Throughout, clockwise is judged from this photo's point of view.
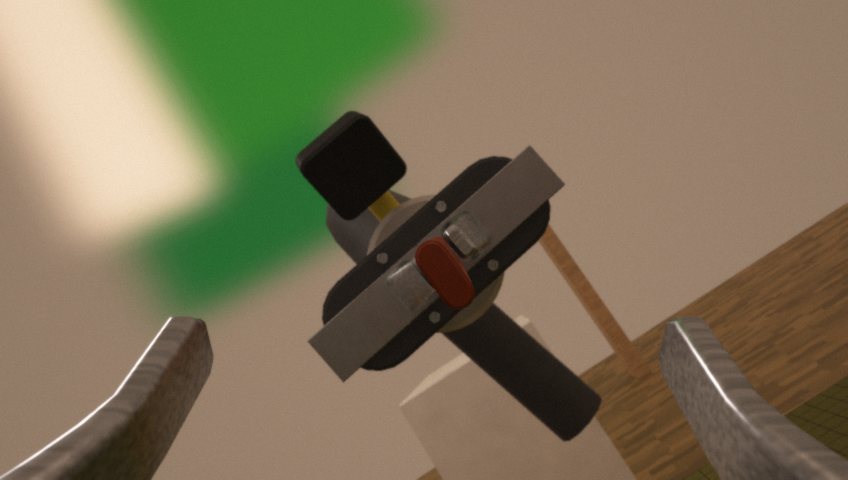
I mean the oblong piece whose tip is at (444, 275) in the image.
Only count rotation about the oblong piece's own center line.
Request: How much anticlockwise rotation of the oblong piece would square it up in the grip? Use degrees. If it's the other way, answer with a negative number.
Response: 5
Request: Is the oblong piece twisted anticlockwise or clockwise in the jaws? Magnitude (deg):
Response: Clockwise, 5°
